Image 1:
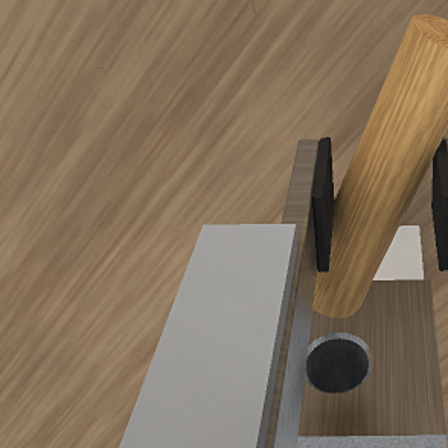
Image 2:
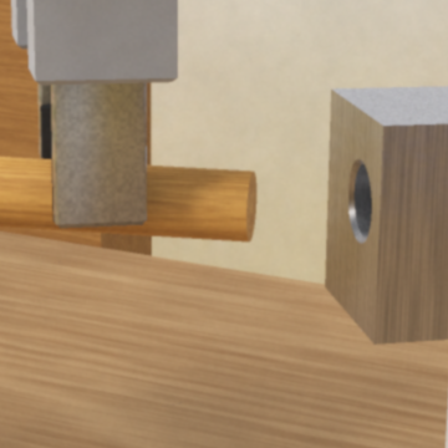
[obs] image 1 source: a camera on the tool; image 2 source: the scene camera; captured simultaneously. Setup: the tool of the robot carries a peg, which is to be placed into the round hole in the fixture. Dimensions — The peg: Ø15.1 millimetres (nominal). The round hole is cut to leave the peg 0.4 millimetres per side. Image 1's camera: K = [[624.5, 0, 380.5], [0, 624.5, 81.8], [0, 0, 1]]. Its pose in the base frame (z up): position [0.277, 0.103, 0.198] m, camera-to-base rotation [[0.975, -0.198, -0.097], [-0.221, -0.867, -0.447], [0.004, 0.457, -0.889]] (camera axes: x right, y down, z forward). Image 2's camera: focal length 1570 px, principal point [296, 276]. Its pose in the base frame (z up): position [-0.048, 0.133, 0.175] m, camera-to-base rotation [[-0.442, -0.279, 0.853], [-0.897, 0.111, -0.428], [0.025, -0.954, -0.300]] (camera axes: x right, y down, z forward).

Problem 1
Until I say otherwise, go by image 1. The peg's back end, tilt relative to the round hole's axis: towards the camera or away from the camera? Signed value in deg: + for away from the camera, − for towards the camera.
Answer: -3
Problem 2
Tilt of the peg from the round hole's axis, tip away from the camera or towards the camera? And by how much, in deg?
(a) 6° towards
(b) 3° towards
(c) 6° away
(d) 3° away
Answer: d
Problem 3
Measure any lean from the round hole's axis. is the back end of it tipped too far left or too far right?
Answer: right
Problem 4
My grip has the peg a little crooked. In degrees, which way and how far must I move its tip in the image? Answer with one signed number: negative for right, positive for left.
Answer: -21°
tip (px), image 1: [331, 291]
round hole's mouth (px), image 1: [337, 361]
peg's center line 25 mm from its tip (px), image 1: [367, 212]
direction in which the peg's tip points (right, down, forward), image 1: [-0.35, 0.83, 0.43]
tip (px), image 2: [251, 206]
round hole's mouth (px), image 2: [359, 201]
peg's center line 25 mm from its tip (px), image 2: [135, 199]
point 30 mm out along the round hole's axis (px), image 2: [222, 206]
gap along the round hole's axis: 23.8 mm
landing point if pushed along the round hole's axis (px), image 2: [360, 202]
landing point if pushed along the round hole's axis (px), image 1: [335, 361]
